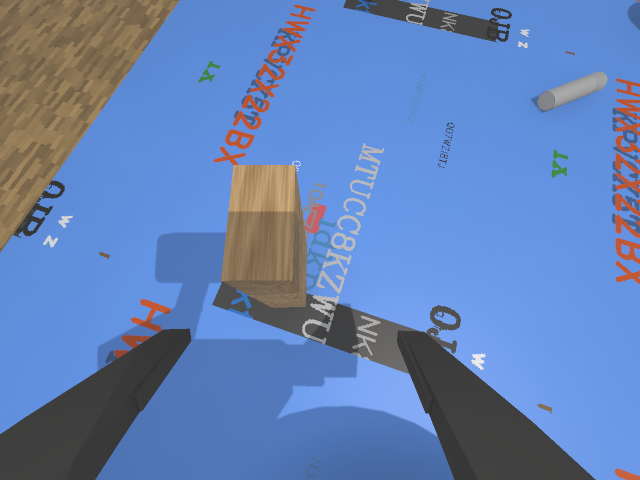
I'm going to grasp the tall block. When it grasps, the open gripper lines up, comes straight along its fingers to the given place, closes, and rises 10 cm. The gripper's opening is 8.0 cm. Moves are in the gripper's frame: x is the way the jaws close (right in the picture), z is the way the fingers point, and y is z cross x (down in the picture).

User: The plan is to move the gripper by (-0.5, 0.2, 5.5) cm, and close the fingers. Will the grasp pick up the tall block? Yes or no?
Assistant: Yes

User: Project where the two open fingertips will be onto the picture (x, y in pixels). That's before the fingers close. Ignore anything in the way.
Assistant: (224, 278) and (362, 279)

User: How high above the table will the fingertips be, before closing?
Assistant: 1.9 cm
